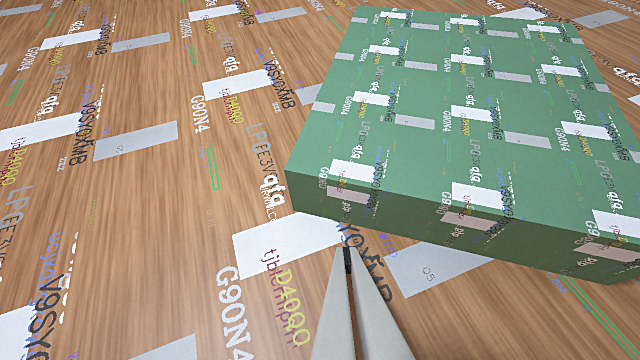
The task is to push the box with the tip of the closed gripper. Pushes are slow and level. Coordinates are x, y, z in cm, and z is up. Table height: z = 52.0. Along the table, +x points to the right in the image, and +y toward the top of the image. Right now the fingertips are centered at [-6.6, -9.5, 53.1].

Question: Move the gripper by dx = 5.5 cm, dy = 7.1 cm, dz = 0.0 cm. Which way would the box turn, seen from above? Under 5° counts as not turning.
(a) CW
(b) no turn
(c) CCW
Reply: b

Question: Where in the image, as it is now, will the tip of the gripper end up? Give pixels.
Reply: [414, 157]

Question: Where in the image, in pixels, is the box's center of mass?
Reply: [448, 106]

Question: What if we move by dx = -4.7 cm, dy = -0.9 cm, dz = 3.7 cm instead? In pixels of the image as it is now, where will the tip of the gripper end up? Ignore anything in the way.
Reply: [249, 243]

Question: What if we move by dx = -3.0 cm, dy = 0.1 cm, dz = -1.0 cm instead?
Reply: [296, 255]

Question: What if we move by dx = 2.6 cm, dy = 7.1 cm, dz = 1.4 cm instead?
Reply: [377, 145]
